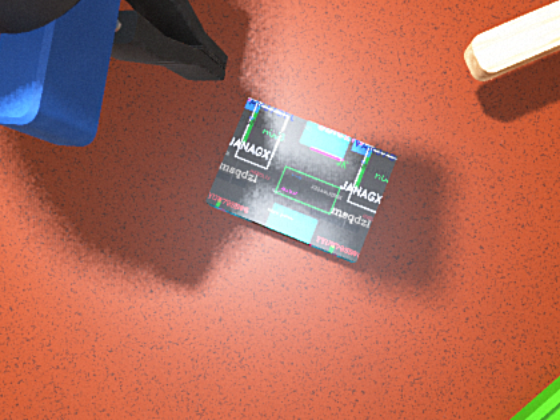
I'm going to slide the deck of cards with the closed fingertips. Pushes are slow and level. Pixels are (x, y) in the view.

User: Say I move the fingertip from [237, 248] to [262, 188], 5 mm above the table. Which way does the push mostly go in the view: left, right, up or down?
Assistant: up

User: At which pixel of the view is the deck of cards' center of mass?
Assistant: [301, 181]

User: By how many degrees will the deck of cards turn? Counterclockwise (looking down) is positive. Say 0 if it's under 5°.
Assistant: -17
